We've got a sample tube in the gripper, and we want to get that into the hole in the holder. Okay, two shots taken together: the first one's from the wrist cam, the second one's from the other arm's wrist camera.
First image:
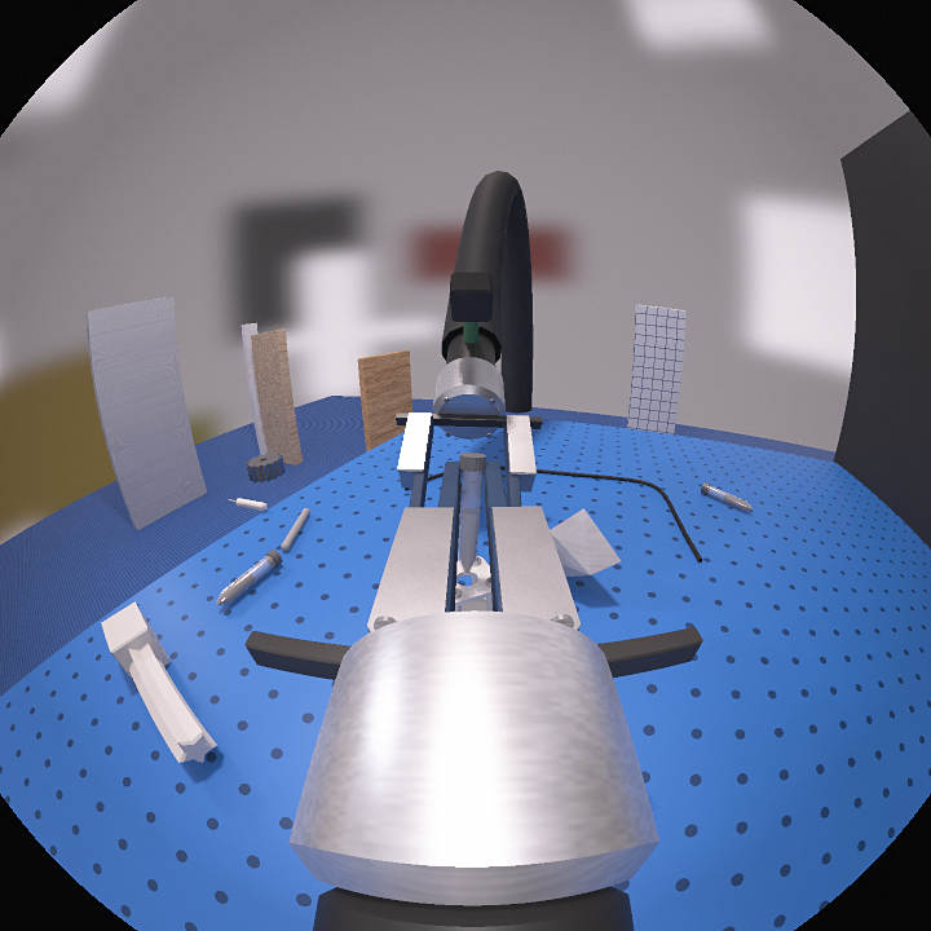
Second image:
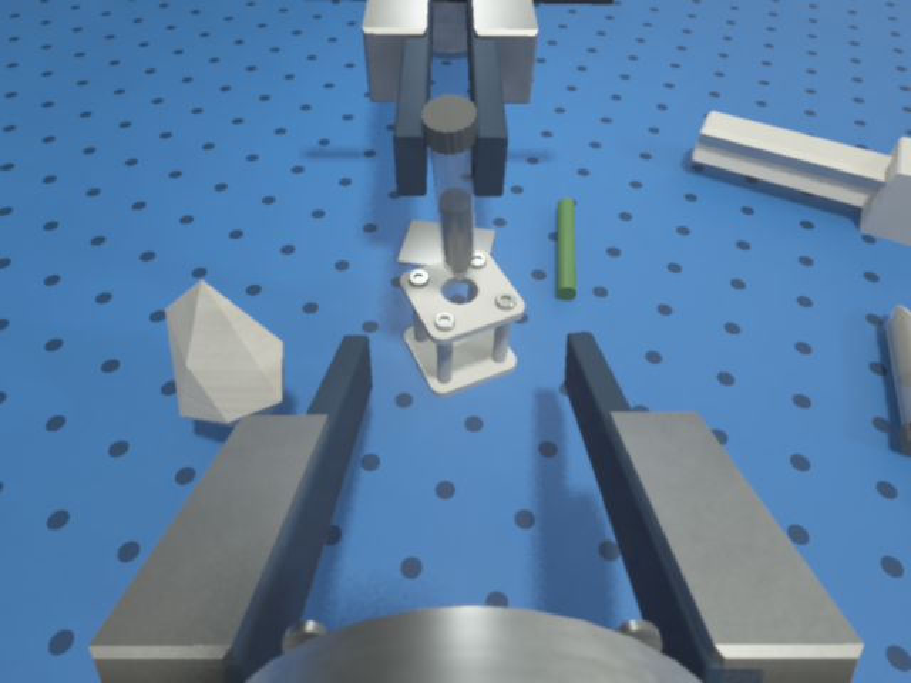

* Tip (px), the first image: [466, 573]
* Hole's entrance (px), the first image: [466, 578]
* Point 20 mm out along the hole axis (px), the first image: [466, 548]
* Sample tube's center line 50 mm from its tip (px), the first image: [471, 480]
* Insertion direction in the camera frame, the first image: [0.02, 0.92, 0.38]
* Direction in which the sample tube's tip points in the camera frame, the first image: [-0.05, 0.98, 0.21]
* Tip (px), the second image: [460, 277]
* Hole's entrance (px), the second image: [459, 290]
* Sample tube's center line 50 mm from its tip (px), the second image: [451, 155]
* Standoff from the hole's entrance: 4.6 mm
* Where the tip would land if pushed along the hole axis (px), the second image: [459, 287]
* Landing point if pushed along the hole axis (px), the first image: [466, 580]
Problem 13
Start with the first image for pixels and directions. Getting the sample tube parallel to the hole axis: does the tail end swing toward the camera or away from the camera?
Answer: Toward
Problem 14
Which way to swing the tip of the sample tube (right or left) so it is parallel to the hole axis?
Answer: Right
